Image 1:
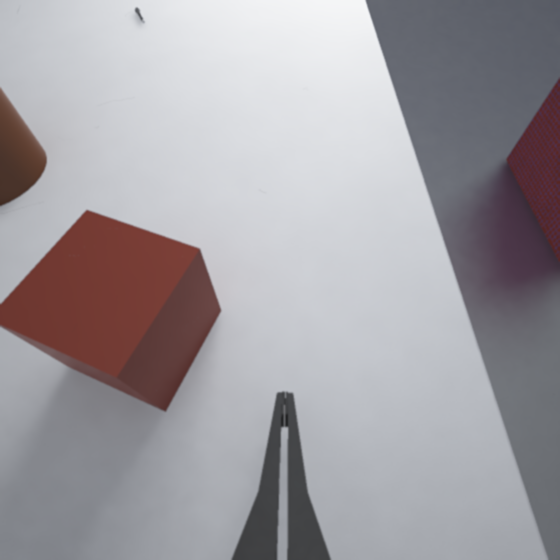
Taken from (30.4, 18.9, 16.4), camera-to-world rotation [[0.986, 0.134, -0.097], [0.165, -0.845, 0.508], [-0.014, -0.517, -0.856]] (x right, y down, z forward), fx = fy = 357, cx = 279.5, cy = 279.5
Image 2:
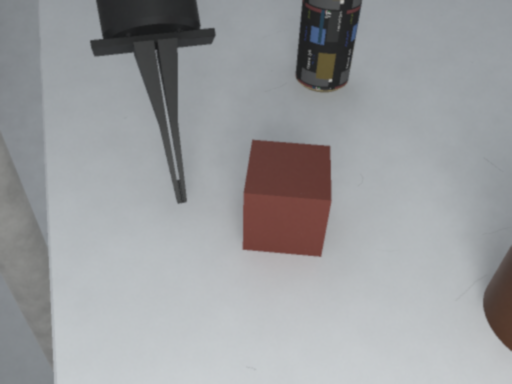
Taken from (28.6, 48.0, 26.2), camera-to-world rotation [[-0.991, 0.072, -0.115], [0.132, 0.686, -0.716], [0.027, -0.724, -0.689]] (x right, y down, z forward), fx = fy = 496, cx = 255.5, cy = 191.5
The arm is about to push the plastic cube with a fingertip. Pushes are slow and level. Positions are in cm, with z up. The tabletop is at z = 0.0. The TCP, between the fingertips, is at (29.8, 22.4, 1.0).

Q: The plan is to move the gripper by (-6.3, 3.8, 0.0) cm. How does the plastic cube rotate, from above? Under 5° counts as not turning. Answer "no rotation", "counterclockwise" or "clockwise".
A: counterclockwise

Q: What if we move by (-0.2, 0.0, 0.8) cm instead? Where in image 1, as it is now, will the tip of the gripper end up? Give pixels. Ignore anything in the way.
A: (279, 391)
